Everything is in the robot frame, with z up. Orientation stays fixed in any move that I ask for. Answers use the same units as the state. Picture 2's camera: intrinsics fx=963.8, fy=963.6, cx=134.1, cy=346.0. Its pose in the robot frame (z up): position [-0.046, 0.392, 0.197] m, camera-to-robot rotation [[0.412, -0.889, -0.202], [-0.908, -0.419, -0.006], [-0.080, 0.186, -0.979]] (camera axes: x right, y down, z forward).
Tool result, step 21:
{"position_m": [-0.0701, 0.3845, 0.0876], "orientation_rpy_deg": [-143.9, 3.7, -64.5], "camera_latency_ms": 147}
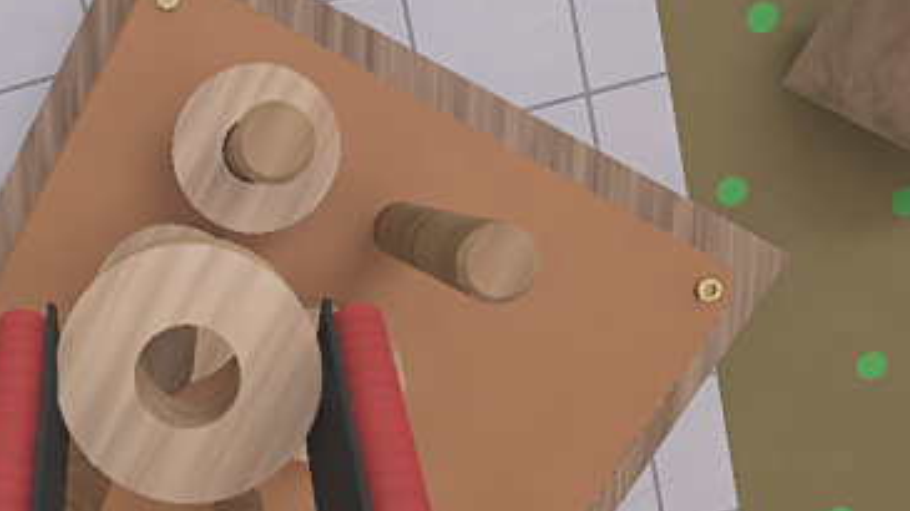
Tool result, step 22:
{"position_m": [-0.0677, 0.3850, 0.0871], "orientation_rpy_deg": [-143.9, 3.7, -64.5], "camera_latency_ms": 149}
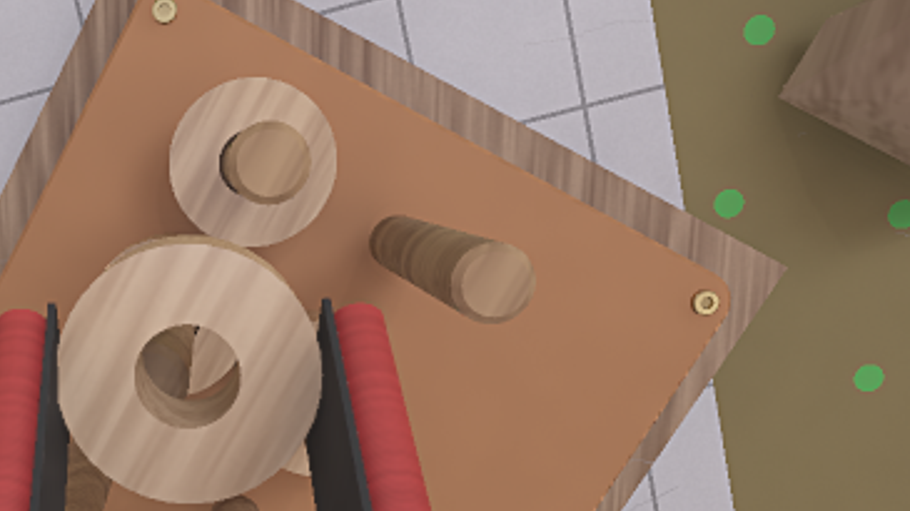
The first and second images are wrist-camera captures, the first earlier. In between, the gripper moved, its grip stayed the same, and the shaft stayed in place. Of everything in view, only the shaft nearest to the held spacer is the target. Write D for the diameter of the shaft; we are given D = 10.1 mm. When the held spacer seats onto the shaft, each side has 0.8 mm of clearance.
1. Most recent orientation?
[-143.9, 3.7, -64.5]
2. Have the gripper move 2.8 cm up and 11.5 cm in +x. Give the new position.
[0.0473, 0.3850, 0.1151]
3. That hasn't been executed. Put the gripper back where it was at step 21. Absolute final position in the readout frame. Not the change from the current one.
[-0.0701, 0.3845, 0.0876]
